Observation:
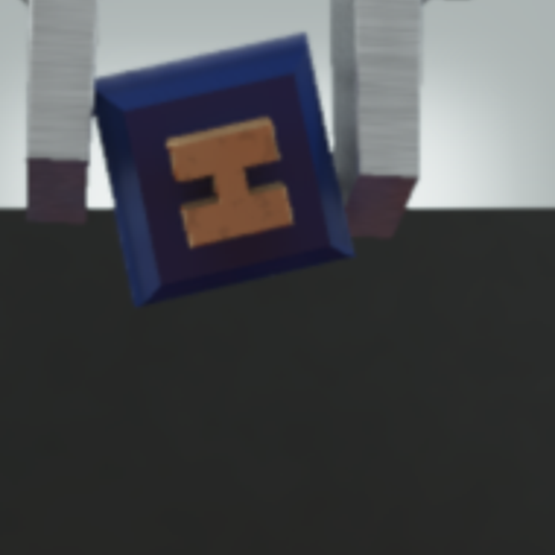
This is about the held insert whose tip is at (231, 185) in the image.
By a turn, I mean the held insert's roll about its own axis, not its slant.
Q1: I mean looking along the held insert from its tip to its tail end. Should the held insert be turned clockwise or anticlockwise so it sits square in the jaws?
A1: clockwise
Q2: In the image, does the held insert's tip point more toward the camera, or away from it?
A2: toward
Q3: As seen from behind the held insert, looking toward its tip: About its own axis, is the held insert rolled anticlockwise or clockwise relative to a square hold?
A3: clockwise
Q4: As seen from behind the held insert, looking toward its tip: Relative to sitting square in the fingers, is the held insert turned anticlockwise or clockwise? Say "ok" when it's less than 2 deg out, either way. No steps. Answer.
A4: clockwise
